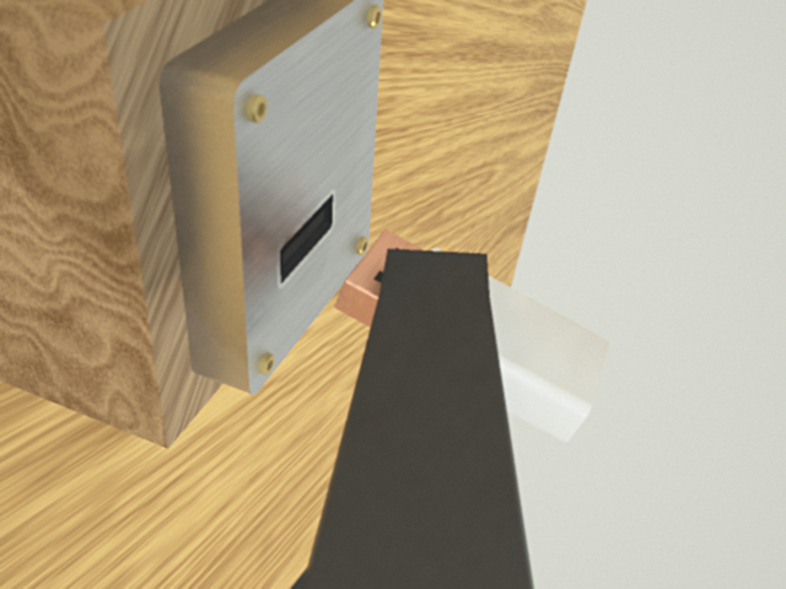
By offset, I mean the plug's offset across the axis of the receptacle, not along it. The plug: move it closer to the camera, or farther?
Closer
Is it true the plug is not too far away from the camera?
No
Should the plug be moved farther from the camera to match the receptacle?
No
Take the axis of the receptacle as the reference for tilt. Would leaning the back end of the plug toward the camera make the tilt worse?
No
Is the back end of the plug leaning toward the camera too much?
No
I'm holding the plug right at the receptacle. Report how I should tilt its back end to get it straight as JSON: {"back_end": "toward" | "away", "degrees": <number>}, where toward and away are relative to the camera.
{"back_end": "toward", "degrees": 10}
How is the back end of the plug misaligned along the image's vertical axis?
Tilted down
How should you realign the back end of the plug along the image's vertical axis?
Tilt it up
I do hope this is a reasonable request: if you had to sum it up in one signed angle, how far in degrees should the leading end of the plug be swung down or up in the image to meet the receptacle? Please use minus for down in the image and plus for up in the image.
-11°
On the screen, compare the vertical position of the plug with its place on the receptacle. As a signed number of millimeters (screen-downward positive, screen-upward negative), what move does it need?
-2.5 mm
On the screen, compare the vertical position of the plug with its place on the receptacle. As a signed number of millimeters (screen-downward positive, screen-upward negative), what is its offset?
+2.5 mm
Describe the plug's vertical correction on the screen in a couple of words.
Move it up
